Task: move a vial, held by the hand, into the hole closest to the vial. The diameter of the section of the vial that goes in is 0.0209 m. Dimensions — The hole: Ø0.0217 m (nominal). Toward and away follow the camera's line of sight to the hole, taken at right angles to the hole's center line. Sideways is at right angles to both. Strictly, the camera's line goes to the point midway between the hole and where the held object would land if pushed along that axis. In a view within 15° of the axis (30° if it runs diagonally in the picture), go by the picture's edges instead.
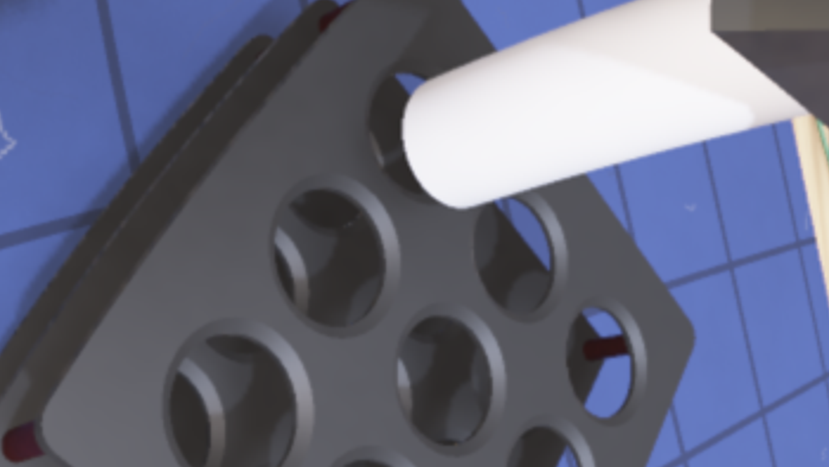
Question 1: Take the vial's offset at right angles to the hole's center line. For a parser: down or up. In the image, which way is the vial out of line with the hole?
down
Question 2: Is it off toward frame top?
No
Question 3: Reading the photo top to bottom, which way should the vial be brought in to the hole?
Toward the top
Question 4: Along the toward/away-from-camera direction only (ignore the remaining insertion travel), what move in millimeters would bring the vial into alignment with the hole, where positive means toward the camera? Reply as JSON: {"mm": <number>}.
{"mm": -8}
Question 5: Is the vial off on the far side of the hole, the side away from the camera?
No
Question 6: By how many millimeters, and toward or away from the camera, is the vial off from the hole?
8 mm toward the camera.
